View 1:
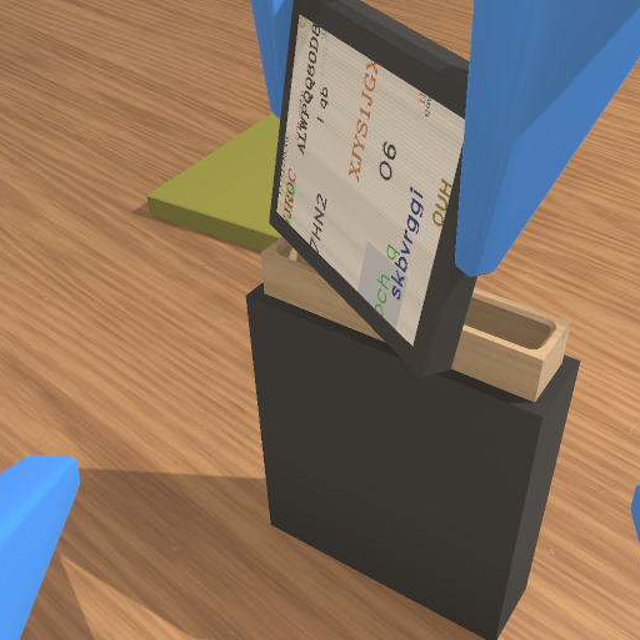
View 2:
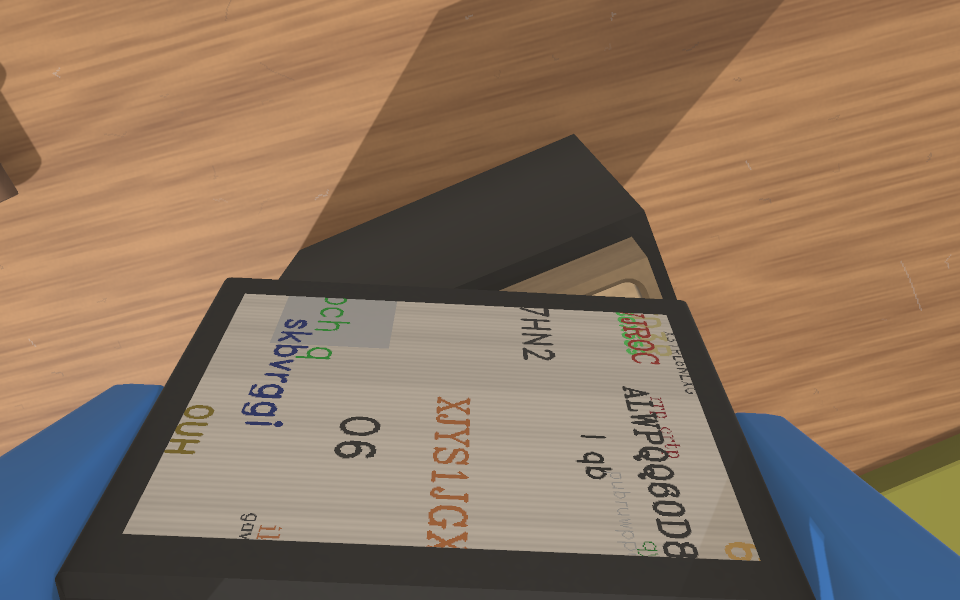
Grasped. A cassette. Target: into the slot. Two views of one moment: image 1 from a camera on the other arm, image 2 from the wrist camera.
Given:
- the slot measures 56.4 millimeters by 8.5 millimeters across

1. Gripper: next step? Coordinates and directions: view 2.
Tilt the cassette's tail end 11 deg to the near side, pivoting on its leading end. Roll it 26 deg counterclockwise, as seen from its tail end. Shift the cassette 1.7 mm left and 11.9 mm to the far side. Then push it straight in.

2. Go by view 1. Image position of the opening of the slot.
[408, 285]

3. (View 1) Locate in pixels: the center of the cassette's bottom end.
[350, 293]

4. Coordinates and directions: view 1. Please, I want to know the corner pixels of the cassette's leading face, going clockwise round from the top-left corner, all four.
[273, 228], [294, 226], [443, 372], [420, 378]

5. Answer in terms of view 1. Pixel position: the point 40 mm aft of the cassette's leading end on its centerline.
[390, 75]

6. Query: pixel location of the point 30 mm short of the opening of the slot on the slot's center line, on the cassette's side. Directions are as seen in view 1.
[416, 137]

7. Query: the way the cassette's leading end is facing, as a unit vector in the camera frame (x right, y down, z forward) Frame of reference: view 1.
[-0.18, 0.79, 0.58]

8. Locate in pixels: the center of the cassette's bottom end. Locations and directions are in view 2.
[456, 309]

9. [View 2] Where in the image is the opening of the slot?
[438, 392]

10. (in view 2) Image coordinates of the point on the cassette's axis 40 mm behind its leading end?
[444, 559]

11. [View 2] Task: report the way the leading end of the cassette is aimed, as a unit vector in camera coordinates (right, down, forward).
[0.00, -0.49, 0.87]

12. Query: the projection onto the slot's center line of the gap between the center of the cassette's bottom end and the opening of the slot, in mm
1.5 mm

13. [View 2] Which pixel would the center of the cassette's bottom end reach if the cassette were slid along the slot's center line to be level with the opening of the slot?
[456, 305]

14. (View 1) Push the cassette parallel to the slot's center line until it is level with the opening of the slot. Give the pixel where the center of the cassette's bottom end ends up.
[350, 299]

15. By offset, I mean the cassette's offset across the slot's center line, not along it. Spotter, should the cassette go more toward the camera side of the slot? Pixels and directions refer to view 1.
No

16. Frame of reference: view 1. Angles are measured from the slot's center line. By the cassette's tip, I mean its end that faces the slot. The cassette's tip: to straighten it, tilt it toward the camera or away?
Away, by 5°.

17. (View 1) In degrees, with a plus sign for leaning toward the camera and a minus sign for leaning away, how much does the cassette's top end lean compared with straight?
-5°
